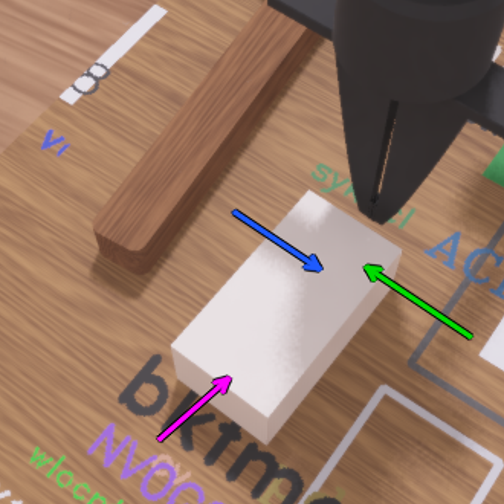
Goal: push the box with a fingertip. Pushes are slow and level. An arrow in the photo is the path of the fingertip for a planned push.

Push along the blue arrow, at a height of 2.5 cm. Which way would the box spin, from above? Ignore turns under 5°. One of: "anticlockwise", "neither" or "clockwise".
clockwise
